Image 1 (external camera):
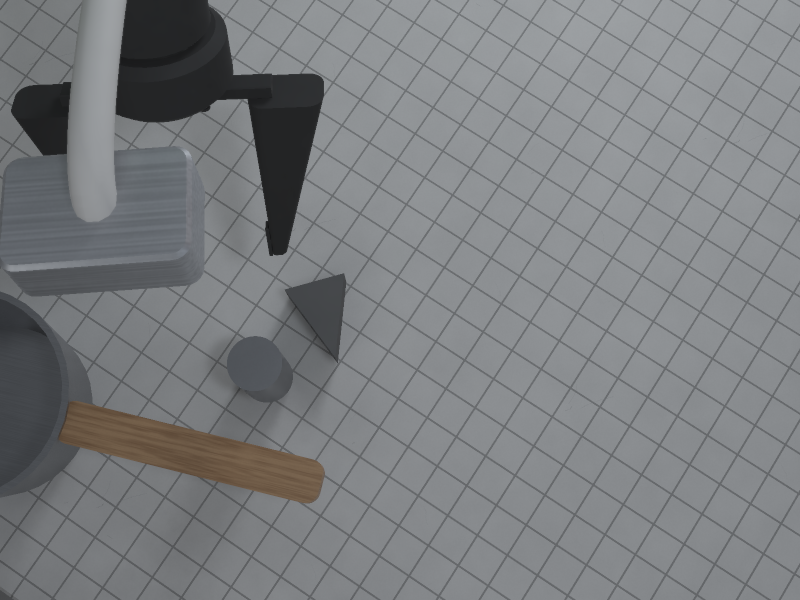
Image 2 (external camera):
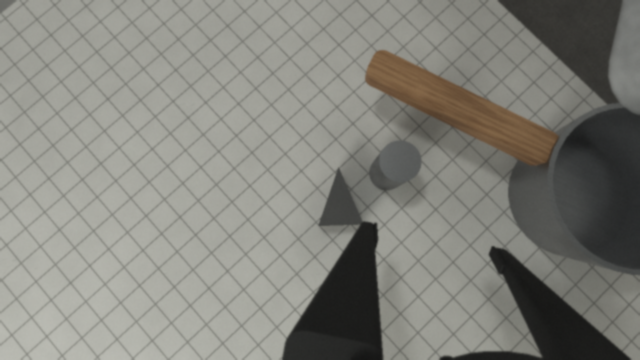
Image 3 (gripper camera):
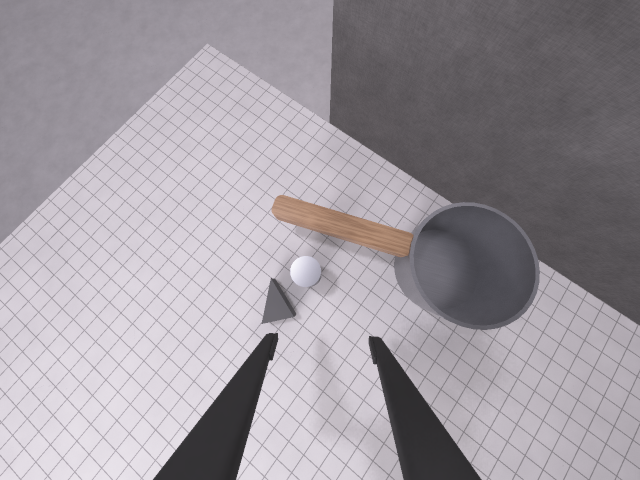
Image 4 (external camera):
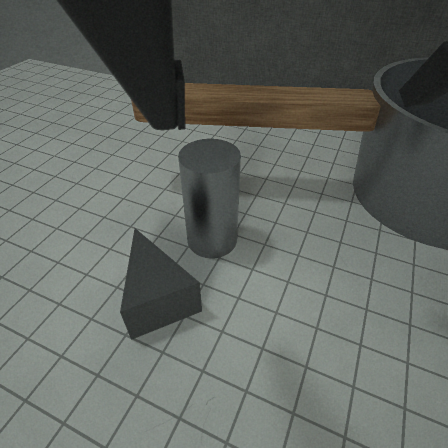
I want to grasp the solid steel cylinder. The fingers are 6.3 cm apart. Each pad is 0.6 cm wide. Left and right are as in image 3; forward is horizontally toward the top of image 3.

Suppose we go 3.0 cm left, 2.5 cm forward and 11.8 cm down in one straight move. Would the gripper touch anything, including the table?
Yes
